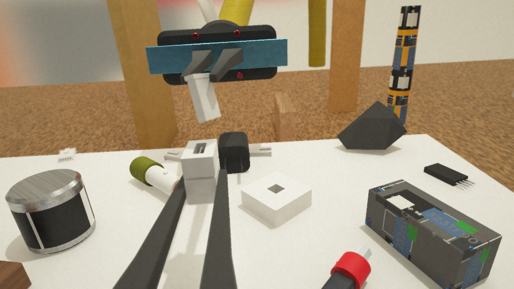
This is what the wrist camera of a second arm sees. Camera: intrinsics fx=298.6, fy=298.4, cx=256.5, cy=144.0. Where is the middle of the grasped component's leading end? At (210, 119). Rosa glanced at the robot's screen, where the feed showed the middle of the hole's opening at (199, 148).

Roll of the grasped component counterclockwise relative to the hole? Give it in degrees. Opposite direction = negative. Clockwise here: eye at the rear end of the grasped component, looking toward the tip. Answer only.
-27

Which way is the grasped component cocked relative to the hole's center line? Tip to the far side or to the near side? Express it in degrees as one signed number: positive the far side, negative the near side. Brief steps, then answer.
If it were straight, the grasped component would be seen about 74° from end-on
It's seen about 87° from end-on
Its rear end leans 87 - 74 = 13° to the far side, so its tip points to the near side
=> -13

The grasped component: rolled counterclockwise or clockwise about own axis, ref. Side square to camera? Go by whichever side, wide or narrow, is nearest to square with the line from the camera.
clockwise

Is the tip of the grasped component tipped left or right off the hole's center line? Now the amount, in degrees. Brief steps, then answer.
Tip at (210, 119)
20 mm back along its center line: (198, 76)
If it were straight, that would be at (205, 75)
The difference has a component of 6.4 px left
At about 2.27 px/mm, that's 6.4 / 2.27 = 2.8 mm
Its rear end leans asin(2.8 / 20) = 8° that way, so its tip points right
=> right, 8°

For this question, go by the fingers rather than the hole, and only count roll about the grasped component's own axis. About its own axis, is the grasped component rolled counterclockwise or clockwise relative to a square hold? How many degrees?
clockwise, 28°

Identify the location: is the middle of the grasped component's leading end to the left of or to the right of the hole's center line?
right

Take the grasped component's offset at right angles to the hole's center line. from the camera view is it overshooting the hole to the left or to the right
to the right

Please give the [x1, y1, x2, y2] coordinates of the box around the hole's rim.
[192, 142, 206, 154]

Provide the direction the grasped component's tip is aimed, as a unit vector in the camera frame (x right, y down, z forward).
[0.24, 0.96, 0.16]

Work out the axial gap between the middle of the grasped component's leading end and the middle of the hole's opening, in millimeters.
11.8 mm

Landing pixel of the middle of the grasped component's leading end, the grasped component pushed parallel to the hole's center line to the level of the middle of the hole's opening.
(213, 143)
